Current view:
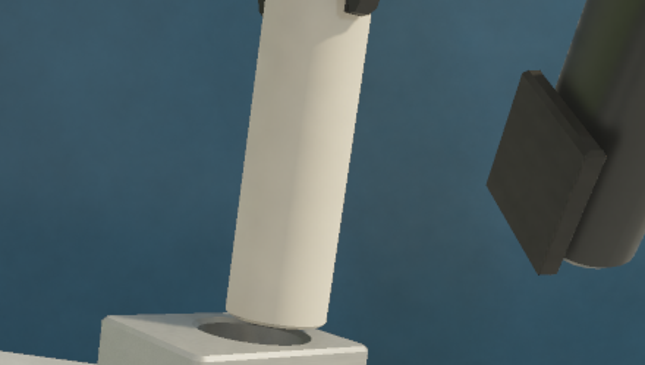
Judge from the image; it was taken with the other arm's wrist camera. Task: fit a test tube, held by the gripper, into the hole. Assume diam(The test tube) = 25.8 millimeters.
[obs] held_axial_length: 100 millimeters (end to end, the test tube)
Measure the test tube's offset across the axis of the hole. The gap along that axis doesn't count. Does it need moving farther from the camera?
No.
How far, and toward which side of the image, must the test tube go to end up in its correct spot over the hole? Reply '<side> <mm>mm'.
left 5mm
